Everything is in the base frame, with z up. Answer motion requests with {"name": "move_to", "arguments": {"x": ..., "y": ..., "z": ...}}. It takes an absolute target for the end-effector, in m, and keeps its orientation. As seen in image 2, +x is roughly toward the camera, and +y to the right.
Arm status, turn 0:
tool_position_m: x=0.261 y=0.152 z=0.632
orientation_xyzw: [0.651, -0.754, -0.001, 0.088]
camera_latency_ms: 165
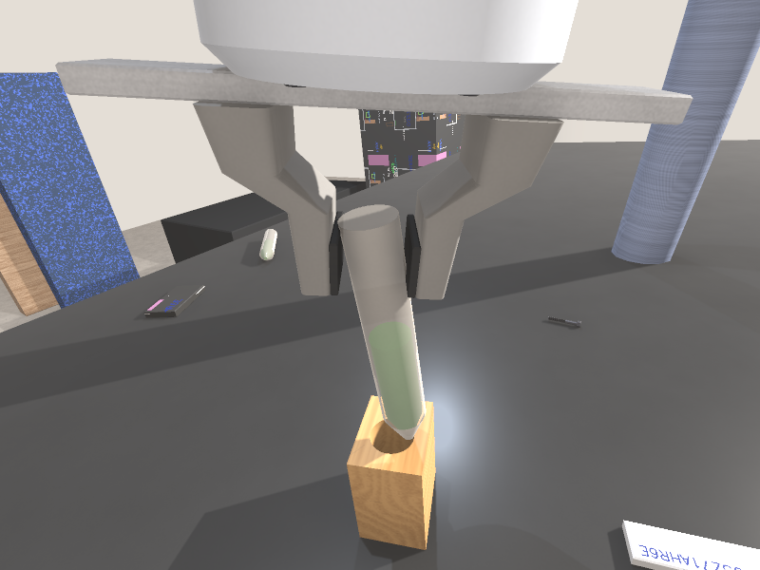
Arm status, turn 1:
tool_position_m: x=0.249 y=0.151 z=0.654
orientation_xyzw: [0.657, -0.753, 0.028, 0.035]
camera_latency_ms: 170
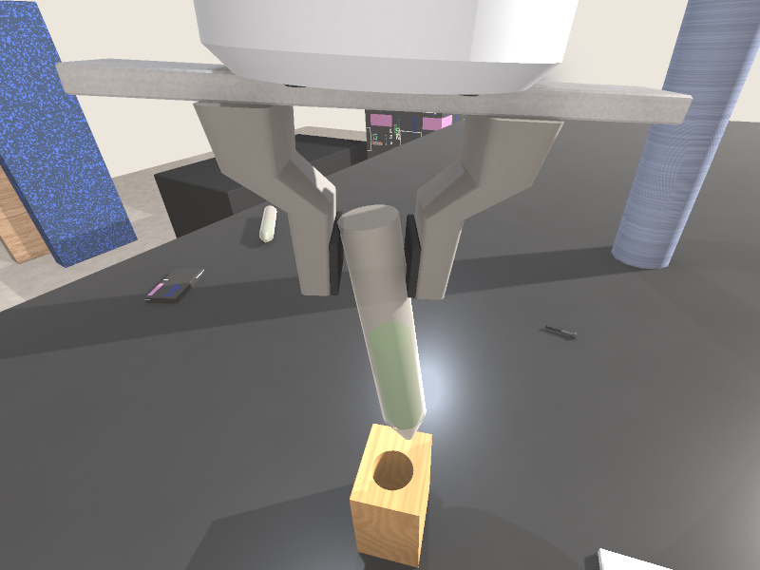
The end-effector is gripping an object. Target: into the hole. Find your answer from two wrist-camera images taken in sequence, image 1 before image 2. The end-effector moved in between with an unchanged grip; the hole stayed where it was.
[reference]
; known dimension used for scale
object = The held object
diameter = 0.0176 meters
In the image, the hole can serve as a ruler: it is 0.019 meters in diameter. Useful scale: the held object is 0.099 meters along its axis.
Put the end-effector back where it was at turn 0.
{"name": "move_to", "arguments": {"x": 0.261, "y": 0.152, "z": 0.632}}

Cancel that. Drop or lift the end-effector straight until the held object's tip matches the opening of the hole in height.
{"name": "move_to", "arguments": {"x": 0.249, "y": 0.151, "z": 0.632}}

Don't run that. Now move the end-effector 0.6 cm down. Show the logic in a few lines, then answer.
Now at x=0.249 y=0.151 z=0.654
Move by x=0.000 y=0.000 z=-0.006
x: 0.249 + 0.000 = 0.249
y: 0.151 + 0.000 = 0.151
z: 0.654 - 0.006 = 0.648
Answer: {"name": "move_to", "arguments": {"x": 0.249, "y": 0.151, "z": 0.648}}
